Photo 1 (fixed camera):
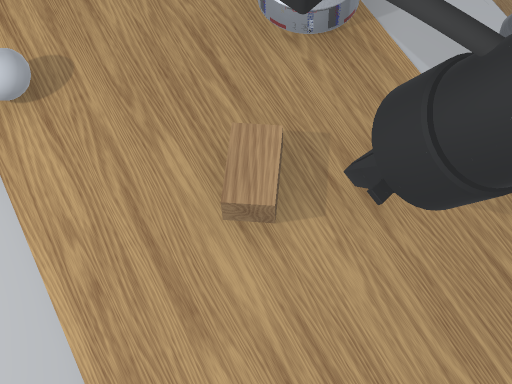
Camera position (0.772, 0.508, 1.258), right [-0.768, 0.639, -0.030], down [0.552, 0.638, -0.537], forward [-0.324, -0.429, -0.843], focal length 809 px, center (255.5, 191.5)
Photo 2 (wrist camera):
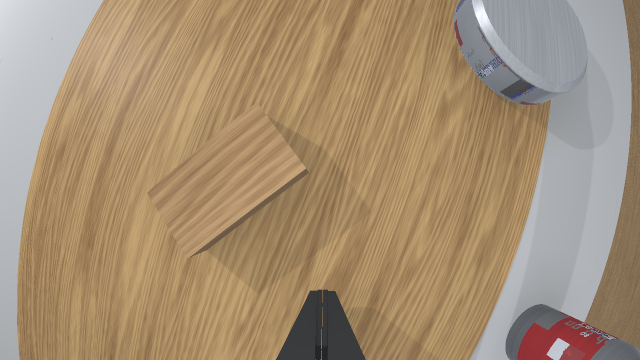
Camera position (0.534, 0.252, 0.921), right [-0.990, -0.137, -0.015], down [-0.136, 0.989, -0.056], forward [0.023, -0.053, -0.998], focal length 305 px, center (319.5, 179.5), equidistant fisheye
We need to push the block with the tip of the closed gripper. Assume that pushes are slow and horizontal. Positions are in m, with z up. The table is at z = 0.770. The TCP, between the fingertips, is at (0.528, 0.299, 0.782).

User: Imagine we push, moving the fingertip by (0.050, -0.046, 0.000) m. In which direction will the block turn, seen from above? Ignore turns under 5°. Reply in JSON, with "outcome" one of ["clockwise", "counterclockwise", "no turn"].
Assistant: {"outcome": "no turn"}
